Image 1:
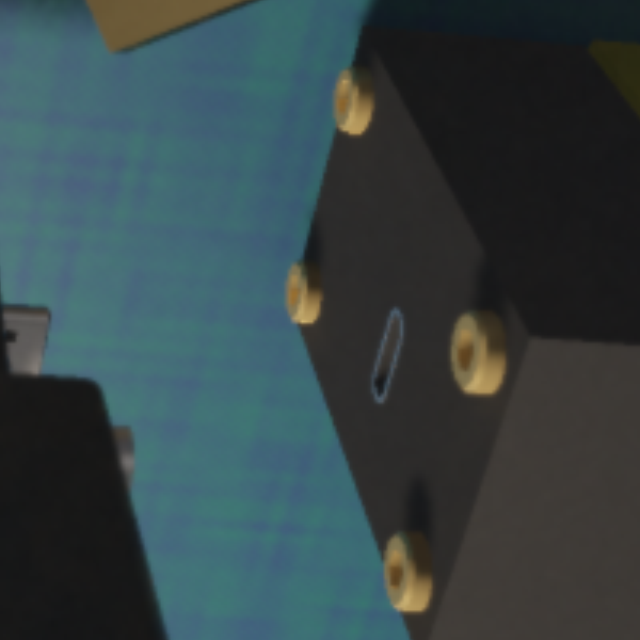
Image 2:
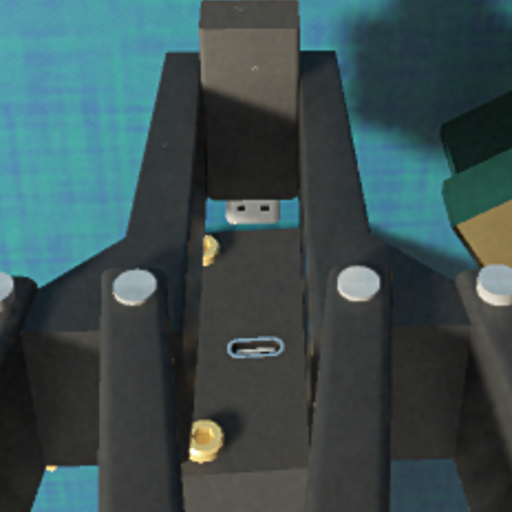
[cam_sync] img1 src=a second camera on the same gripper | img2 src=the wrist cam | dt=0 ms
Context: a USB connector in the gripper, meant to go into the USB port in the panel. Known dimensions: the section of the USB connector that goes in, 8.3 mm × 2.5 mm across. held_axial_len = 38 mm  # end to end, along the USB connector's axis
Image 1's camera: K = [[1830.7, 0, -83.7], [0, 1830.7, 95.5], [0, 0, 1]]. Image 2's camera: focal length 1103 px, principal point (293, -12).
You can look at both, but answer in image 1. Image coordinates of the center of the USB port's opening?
(388, 355)
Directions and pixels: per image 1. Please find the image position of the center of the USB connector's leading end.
(43, 346)
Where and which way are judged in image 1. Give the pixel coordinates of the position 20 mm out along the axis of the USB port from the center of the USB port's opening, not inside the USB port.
(174, 339)
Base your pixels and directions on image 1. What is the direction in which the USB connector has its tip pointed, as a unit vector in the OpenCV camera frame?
[0.99, 0.09, 0.08]
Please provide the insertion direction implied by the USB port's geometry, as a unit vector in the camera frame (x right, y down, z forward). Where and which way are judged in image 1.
[0.99, 0.09, 0.08]
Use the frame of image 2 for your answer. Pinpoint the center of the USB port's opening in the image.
(255, 347)
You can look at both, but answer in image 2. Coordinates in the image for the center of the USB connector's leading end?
(253, 218)
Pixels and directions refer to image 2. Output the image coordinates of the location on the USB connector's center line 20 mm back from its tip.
(251, 117)
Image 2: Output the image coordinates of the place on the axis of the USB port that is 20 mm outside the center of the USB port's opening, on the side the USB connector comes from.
(254, 263)
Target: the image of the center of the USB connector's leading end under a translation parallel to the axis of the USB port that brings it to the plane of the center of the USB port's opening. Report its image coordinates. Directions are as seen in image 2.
(256, 358)
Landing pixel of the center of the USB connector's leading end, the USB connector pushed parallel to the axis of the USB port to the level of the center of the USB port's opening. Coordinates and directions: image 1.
(394, 372)
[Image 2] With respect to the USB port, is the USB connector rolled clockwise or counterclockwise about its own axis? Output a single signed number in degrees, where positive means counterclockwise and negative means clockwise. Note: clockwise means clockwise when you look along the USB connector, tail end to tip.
-3
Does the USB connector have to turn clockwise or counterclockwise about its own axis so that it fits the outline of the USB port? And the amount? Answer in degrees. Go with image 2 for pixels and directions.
Counterclockwise, 3°
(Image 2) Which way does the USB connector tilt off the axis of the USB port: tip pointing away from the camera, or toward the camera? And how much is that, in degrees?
0°
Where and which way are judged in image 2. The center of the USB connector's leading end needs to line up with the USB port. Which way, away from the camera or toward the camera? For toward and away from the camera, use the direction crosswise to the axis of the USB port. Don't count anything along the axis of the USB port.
Away
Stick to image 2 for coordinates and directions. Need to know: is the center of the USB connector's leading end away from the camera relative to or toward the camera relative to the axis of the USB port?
Toward
